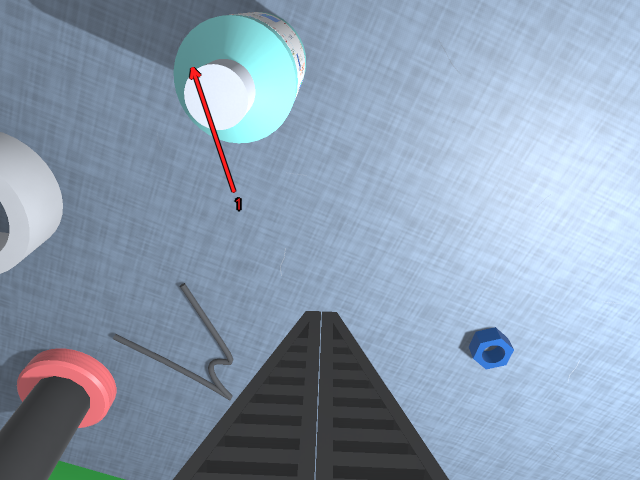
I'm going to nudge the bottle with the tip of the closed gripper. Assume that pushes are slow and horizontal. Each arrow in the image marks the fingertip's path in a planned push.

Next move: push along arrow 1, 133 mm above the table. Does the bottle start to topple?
Yes.
